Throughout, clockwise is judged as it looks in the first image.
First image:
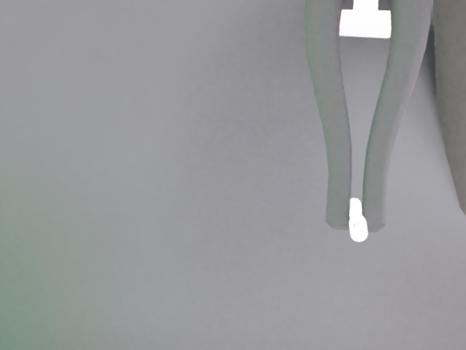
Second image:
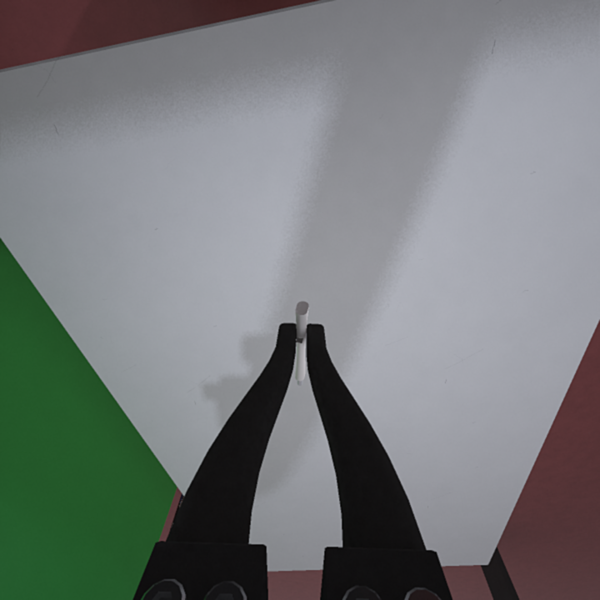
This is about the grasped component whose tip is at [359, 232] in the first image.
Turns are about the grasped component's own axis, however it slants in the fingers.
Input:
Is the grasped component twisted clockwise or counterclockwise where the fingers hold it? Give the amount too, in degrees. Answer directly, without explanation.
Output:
10° counterclockwise

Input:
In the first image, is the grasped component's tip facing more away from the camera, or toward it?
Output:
Toward
